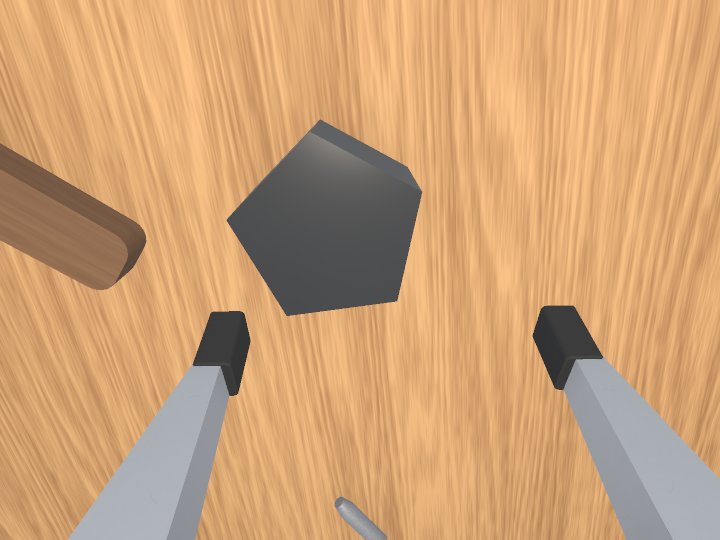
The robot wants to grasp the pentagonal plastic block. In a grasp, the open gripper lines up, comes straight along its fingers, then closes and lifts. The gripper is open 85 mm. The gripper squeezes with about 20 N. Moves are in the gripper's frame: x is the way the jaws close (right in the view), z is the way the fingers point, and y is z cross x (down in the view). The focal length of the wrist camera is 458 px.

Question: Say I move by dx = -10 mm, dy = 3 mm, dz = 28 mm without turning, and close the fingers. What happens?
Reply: It's held firmly, and lifts cleanly.
